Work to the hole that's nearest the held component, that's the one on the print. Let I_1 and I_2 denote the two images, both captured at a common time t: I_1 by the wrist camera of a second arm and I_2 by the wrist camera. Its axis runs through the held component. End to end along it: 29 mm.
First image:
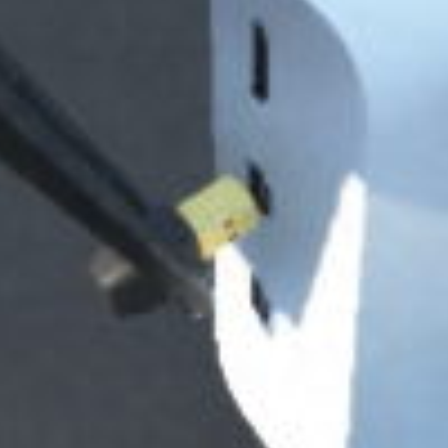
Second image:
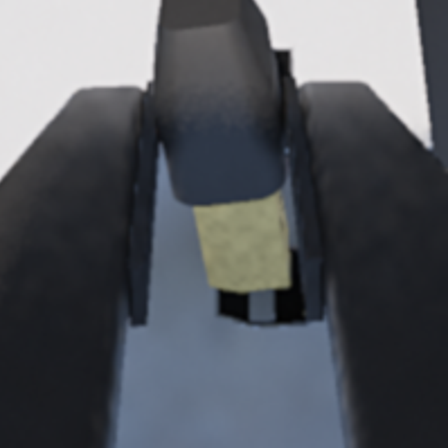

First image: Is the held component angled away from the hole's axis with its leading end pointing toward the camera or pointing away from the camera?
Toward
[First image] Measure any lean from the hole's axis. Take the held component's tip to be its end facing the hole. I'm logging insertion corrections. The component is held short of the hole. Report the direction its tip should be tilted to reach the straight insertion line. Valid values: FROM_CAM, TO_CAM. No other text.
FROM_CAM
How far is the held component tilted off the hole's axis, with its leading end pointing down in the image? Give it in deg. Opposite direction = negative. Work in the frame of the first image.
-13
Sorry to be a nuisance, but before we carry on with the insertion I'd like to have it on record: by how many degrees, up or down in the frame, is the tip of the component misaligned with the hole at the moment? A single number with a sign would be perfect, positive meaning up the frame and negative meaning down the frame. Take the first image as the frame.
+13°
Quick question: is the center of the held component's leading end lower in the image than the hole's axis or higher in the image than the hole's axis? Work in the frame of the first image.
Lower
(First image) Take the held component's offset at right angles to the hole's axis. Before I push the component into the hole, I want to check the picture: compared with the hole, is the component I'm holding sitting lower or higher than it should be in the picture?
lower
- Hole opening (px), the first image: [259, 190]
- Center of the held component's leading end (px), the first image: [246, 200]
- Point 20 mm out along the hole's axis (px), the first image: [152, 227]
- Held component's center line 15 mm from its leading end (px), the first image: [173, 247]
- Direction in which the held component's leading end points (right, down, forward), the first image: [0.81, -0.54, 0.25]
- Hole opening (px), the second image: [261, 287]
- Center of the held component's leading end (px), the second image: [249, 263]
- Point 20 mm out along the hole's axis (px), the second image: [255, 143]
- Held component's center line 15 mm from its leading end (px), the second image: [225, 132]
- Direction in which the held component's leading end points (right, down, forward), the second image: [0.14, 0.84, 0.52]
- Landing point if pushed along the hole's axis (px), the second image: [250, 283]
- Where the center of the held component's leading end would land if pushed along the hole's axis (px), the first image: [262, 195]
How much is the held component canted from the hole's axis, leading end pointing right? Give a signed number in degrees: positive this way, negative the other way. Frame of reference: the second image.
6
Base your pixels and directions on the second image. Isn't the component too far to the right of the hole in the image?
No
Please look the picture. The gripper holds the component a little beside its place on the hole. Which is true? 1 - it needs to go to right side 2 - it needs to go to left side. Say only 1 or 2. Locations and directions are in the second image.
1
